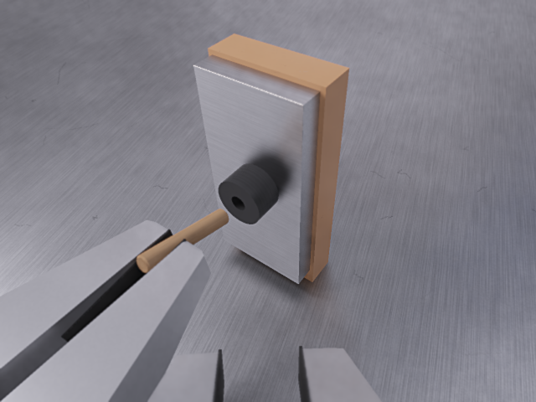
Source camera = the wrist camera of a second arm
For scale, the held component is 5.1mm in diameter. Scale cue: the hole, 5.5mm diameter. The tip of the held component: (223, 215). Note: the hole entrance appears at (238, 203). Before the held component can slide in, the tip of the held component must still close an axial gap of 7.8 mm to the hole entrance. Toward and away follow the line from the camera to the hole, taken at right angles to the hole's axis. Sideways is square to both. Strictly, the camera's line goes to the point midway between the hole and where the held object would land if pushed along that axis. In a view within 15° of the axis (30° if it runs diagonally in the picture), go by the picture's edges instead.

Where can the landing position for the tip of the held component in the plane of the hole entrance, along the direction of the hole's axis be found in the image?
(240, 200)
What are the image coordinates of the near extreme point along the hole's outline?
(241, 200)
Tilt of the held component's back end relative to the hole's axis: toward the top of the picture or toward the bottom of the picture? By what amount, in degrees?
up, 9°
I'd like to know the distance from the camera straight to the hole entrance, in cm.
13.1 cm
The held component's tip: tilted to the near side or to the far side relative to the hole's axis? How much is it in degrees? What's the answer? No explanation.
far side, 11°
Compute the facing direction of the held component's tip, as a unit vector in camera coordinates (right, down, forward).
[0.60, -0.38, 0.71]
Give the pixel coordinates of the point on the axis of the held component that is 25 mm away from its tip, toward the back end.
(157, 255)
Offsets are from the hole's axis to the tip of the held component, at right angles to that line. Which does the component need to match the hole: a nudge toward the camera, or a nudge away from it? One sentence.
It needs a nudge away from the camera.
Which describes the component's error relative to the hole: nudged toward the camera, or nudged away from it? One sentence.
It's nudged toward the camera.
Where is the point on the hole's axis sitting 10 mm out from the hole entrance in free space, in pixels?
(217, 222)
